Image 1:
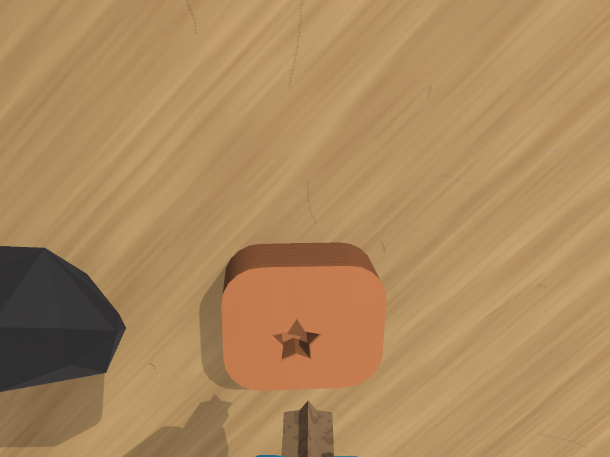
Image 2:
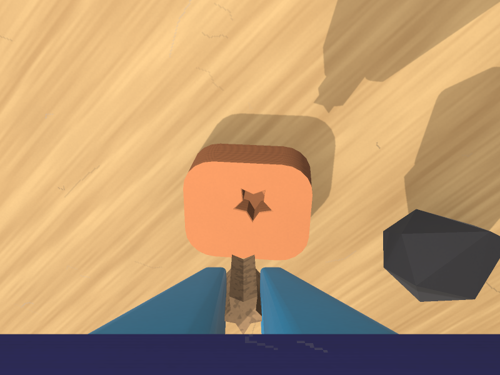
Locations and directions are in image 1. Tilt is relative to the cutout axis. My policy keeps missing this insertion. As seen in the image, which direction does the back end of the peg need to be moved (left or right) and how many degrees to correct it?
Right, 7 degrees

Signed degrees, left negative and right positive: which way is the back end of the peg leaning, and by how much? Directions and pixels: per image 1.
-7°

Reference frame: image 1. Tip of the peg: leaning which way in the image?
Right

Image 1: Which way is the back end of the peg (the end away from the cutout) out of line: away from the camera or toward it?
Away from the camera

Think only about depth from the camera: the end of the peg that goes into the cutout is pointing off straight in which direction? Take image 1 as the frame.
Toward the camera

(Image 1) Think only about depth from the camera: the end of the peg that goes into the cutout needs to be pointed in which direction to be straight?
Away from the camera

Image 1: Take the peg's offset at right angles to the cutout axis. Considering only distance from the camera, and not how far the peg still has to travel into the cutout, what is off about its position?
It is too close to the camera

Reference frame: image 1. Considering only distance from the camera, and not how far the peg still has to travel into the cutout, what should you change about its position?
Move it farther from the camera

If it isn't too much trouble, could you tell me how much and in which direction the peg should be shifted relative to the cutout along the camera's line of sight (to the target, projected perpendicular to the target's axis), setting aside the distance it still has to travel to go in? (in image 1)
2.3 mm away from the camera
